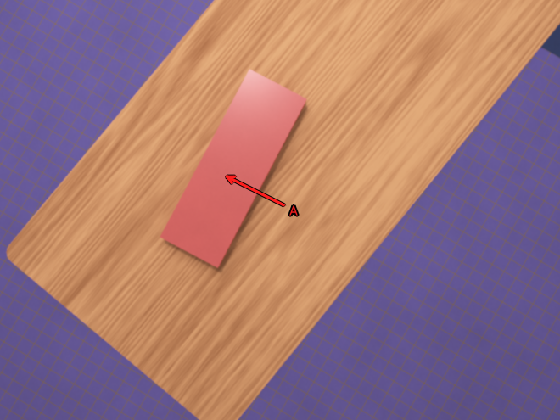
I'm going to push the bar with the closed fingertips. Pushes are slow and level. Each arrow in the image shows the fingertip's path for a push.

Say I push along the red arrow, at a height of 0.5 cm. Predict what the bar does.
It slides, and turns clockwise by about 10° (seen from above).
